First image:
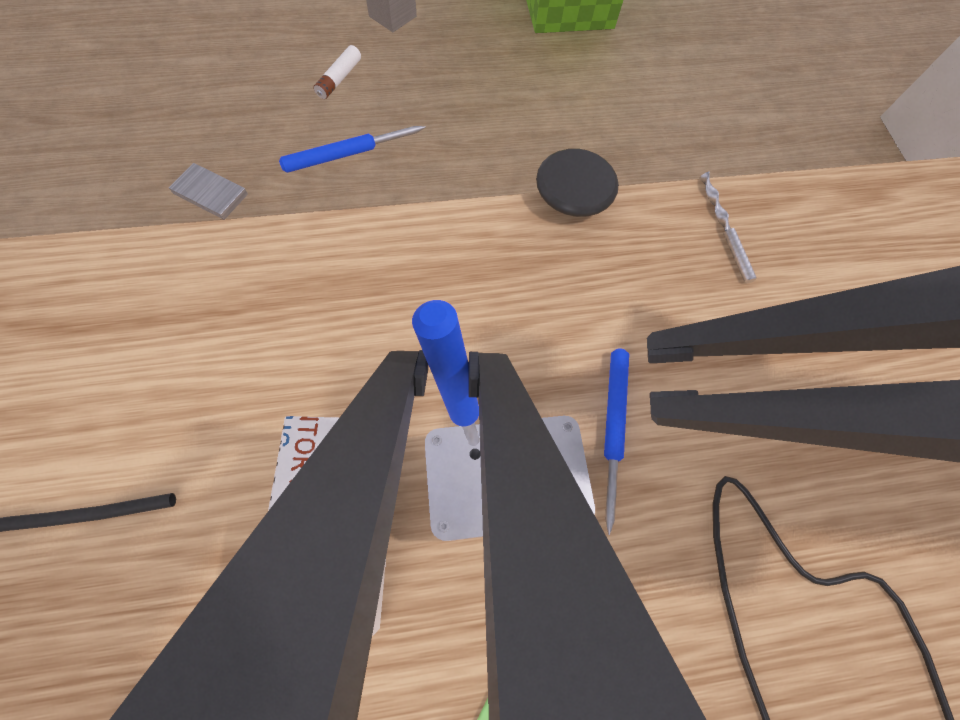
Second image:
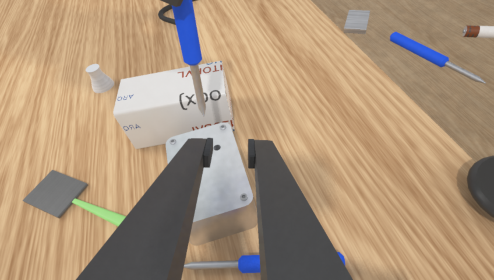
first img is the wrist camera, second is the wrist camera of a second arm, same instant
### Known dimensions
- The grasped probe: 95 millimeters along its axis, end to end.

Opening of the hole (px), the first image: (475, 454)
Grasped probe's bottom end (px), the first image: (475, 445)
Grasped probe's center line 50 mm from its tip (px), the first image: (459, 396)
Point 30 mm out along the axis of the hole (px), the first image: (477, 440)
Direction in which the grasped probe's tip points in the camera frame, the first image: [0.09, 0.45, 0.89]
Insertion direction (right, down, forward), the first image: [-0.04, 0.37, 0.93]
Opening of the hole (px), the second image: (217, 147)
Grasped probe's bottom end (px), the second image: (203, 116)
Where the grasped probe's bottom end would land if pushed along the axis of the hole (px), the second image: (214, 147)
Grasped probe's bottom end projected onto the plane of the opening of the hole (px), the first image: (472, 458)
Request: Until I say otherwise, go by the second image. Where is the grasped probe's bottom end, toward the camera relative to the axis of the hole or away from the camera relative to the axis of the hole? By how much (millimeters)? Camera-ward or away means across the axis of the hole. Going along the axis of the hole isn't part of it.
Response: Away, 1.3 mm
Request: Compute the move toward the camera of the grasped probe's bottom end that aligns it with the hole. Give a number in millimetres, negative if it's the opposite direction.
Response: 1.3
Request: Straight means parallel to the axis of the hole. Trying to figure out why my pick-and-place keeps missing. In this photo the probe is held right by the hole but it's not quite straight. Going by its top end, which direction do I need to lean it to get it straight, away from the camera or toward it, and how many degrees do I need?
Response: Toward the camera, 6°
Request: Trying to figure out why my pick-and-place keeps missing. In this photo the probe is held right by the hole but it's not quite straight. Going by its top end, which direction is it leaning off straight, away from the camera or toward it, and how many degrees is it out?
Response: Away from the camera, 6°
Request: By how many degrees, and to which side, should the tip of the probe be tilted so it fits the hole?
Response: 6° to the right
